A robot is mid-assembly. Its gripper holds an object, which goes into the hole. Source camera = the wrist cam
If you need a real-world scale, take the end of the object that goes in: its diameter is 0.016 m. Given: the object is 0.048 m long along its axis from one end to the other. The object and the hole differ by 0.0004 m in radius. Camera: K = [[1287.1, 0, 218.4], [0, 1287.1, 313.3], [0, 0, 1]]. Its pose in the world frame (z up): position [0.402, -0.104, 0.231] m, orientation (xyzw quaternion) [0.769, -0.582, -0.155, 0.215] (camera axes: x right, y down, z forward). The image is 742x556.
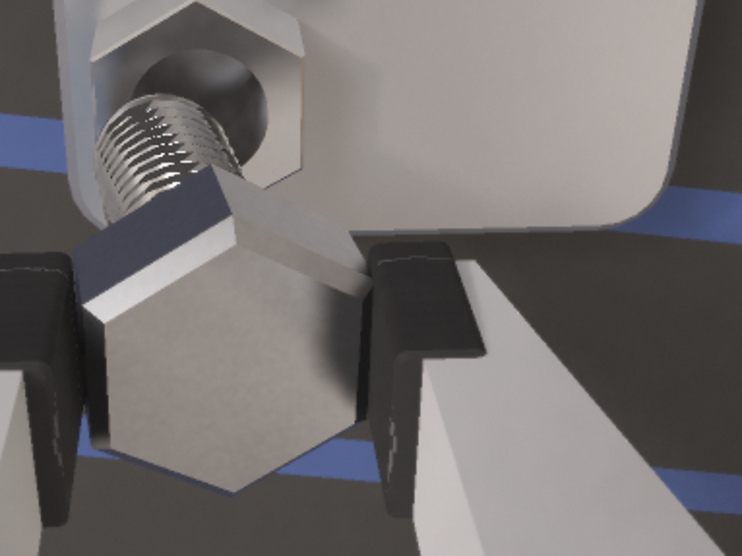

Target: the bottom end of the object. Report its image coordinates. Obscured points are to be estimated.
[159, 155]
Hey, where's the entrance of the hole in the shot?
[198, 116]
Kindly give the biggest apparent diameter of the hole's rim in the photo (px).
140
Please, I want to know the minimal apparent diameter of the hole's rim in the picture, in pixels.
130
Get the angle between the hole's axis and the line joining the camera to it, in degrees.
22
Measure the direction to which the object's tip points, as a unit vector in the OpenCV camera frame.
[-0.17, -0.50, 0.85]
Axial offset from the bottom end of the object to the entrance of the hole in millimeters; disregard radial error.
5.5 mm
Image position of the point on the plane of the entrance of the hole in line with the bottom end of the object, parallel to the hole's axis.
[160, 136]
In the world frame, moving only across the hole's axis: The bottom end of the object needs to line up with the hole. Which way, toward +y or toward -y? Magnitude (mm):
3.7 mm -y
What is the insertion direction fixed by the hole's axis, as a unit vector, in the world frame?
[0.00, 0.00, -1.00]
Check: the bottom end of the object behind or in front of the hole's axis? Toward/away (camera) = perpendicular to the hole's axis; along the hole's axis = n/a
Behind
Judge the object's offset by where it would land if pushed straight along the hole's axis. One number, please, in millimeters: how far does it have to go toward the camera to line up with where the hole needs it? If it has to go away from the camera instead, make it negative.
+2.8 mm
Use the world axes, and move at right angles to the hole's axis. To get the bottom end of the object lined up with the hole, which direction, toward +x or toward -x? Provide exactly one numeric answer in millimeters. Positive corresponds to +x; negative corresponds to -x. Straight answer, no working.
3.7
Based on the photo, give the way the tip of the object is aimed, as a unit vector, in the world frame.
[-0.05, 0.15, -0.99]
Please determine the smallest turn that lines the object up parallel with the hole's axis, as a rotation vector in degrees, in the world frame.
[-9, -3, 0]
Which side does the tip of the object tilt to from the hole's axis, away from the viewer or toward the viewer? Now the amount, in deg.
1° away
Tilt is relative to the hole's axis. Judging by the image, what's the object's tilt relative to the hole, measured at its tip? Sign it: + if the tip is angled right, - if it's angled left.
-9°
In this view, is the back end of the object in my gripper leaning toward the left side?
No
